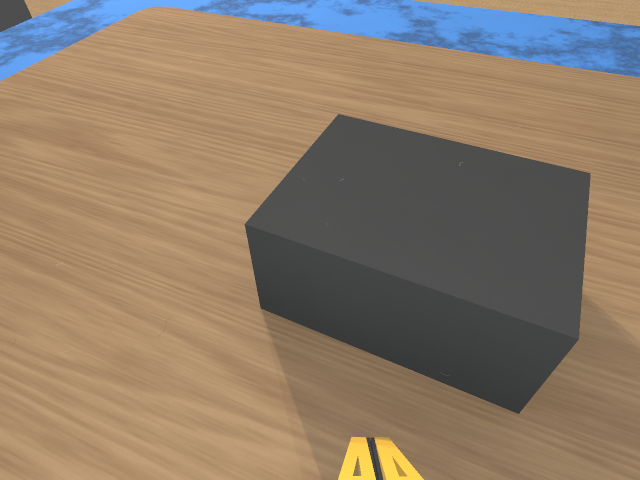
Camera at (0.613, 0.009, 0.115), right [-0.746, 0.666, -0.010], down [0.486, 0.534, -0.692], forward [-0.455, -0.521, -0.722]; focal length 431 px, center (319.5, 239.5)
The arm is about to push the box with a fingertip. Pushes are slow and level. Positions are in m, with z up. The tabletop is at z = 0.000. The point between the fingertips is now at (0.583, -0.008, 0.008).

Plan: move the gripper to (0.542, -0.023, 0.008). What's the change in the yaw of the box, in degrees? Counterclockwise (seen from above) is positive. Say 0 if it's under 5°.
13
